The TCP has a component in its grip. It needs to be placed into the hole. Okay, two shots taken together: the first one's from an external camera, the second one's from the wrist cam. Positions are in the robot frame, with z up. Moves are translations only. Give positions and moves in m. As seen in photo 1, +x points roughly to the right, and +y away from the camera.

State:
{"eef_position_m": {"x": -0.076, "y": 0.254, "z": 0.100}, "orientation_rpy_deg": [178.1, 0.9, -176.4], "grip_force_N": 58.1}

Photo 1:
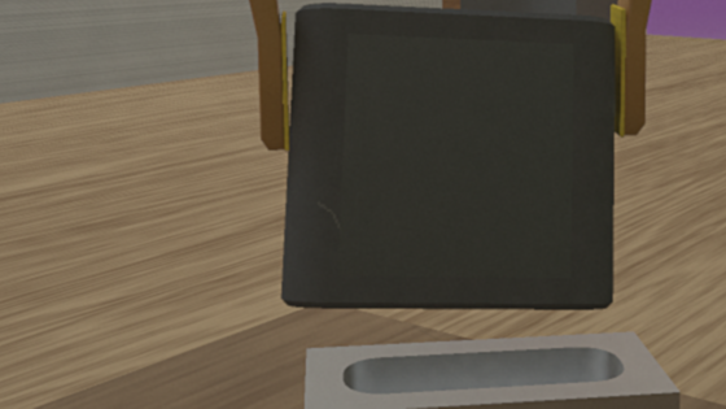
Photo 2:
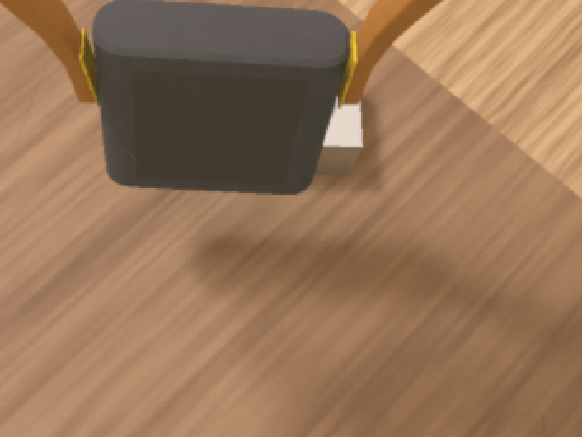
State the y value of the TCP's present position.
0.254
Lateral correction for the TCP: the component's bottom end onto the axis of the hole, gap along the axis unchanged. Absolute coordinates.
{"x": -0.067, "y": 0.289, "z": 0.100}
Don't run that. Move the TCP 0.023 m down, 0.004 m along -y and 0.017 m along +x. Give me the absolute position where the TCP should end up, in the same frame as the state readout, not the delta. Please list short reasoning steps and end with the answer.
Now at {"x": -0.076, "y": 0.254, "z": 0.100}
Move by {"x": 0.017, "y": -0.004, "z": -0.023}
x: -0.076 + 0.017 = -0.059
y: 0.254 - 0.004 = 0.250
z: 0.100 - 0.023 = 0.077
=> {"x": -0.059, "y": 0.250, "z": 0.077}
